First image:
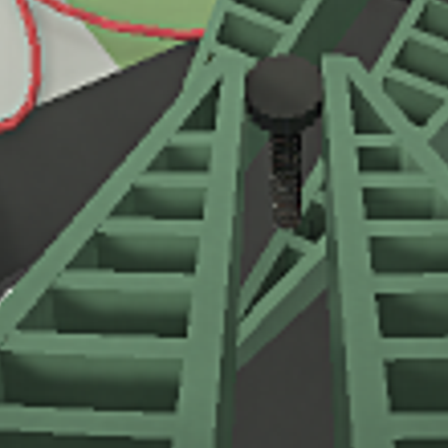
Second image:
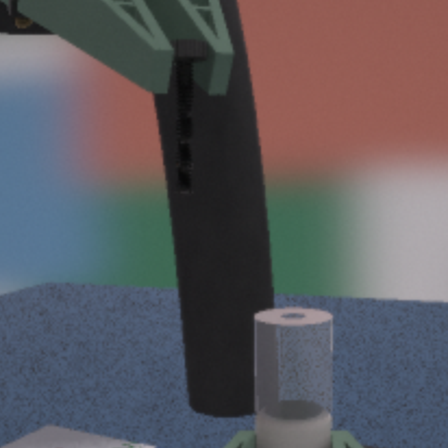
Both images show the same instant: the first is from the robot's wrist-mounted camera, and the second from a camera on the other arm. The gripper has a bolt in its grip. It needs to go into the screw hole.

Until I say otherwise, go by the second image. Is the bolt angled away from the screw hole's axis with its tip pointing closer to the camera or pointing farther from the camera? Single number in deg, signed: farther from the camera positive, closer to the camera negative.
-1.1
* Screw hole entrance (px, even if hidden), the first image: [153, 248]
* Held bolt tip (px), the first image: [287, 219]
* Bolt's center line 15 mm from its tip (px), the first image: [285, 142]
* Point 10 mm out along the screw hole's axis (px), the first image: [146, 206]
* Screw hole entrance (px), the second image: [293, 316]
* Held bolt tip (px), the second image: [184, 194]
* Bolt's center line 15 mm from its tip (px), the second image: [184, 100]
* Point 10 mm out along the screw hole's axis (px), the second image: [293, 255]
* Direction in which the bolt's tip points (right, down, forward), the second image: [-0.01, 0.99, 0.15]
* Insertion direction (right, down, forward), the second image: [0.00, 0.99, 0.17]
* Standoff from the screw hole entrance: 0.020 m
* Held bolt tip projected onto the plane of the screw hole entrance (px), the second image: [187, 317]
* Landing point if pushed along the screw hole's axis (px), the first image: [286, 304]
